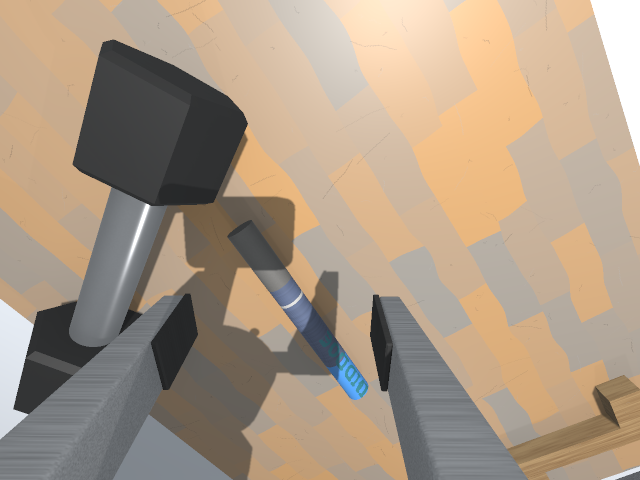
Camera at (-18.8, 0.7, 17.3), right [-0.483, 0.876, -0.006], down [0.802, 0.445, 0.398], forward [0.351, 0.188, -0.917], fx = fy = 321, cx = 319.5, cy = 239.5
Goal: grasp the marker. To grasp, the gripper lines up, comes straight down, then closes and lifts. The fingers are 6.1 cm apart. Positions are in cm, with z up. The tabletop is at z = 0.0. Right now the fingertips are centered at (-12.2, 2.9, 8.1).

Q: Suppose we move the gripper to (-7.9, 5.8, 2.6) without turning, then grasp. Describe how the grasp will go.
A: The fingers miss it, and close on air.

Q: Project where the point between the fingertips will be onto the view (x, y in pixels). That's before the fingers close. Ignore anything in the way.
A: (306, 331)

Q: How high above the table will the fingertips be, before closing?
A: 2.6 cm
